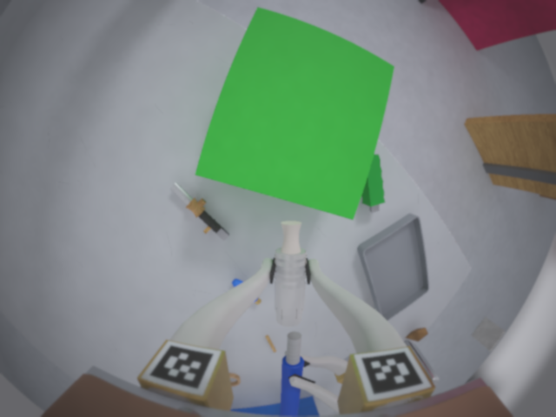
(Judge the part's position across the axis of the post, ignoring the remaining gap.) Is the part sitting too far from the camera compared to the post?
Yes
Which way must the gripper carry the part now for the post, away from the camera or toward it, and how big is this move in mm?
Toward the camera, 4.3 mm.
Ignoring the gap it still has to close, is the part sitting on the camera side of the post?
No
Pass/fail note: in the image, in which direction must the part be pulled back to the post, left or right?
Right
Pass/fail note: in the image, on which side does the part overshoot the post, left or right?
Left
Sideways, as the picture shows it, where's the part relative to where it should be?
Too far left
